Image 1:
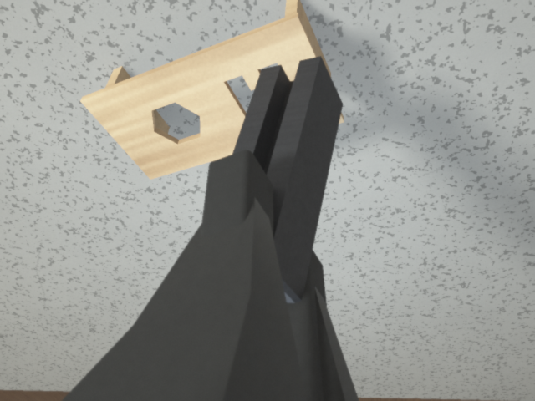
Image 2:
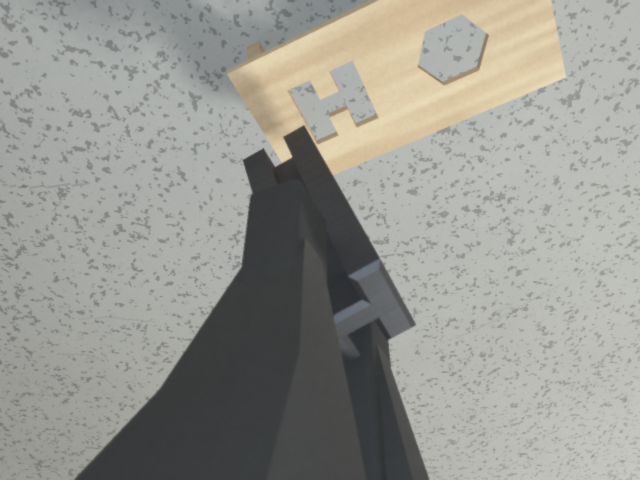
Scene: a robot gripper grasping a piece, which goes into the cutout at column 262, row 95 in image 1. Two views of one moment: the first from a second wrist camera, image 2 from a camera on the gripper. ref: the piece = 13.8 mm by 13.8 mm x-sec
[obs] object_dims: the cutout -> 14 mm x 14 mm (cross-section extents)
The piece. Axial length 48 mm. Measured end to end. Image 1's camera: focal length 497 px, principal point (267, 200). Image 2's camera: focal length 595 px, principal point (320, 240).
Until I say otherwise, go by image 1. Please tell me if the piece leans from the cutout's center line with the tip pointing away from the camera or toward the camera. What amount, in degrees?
Toward, 9°
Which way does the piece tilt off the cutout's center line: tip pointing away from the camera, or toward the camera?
Toward
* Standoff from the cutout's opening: 7.9 mm
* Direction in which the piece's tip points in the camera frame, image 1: [0.23, -0.82, 0.52]
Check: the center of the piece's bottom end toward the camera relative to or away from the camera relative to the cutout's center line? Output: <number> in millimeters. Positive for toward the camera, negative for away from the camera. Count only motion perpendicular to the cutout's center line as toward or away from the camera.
9.9
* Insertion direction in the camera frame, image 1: [0.07, -0.75, 0.65]
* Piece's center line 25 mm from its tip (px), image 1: (278, 175)
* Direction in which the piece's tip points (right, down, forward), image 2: [-0.23, -0.53, 0.82]
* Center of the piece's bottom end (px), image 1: (303, 84)
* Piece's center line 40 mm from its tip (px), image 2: (340, 284)
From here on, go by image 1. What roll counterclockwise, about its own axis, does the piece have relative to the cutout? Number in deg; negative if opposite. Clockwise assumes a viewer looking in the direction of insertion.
0
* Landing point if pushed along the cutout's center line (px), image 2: (287, 146)
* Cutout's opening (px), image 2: (334, 104)
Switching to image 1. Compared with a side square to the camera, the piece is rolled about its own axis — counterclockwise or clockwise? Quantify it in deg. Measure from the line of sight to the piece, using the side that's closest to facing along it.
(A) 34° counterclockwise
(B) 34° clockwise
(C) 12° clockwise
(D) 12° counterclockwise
A
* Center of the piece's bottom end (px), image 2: (288, 168)
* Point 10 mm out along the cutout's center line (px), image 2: (338, 130)
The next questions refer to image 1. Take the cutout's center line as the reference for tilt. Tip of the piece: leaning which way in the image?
Right
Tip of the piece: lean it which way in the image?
Left
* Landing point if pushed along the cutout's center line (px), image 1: (304, 63)
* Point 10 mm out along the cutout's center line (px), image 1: (259, 121)
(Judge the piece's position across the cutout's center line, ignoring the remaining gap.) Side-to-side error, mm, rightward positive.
9.2 mm
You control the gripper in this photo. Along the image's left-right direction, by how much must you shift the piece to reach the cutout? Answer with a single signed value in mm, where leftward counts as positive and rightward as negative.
+9.2 mm
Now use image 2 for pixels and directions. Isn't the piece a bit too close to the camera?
No
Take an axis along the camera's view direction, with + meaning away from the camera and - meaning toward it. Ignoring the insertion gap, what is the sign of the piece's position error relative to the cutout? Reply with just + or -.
+
